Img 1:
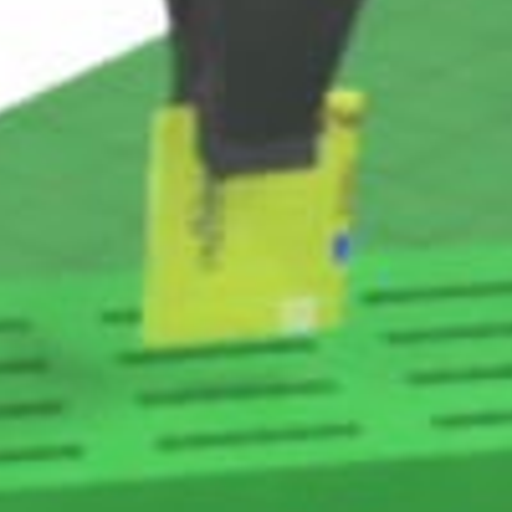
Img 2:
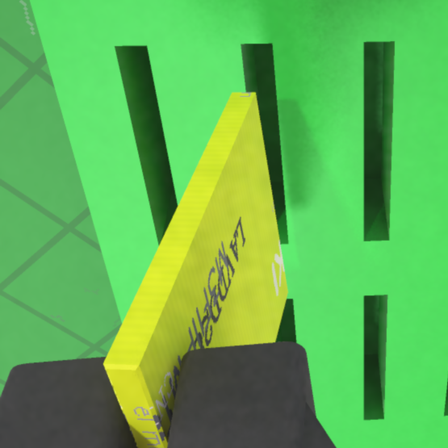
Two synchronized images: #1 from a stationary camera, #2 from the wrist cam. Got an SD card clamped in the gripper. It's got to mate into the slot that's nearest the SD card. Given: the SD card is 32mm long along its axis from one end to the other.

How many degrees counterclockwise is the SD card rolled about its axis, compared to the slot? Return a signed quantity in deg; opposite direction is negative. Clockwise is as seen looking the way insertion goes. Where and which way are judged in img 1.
+3.2
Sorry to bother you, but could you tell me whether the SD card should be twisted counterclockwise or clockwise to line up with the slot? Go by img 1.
Clockwise
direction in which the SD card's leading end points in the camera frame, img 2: [0.08, -0.64, 0.76]
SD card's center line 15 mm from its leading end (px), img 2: [227, 308]
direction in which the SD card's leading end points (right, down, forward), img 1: [-0.03, 0.78, 0.62]
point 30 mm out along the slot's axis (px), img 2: [252, 368]
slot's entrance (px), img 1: [237, 393]
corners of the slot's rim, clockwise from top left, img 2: [240, 43], [272, 43], [288, 244], [262, 245]
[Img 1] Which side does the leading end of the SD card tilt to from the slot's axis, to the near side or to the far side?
far side
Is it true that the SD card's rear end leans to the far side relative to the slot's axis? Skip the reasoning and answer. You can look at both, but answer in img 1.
no
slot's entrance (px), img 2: [267, 153]
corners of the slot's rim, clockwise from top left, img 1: [133, 395], [334, 380], [340, 391], [138, 406]
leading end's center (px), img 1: [240, 332]
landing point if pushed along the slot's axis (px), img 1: [238, 393]
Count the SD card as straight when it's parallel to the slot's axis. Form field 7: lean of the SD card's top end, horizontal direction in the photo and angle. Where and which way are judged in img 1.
Right, 2.4°
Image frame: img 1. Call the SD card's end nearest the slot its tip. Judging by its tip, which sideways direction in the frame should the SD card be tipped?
Right
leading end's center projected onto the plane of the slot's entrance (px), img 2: [266, 155]
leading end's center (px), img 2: [263, 201]
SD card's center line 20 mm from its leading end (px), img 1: [251, 192]
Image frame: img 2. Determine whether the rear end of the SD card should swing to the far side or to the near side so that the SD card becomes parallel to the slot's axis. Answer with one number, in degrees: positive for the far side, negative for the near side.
-1.6
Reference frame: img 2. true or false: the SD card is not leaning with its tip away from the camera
true
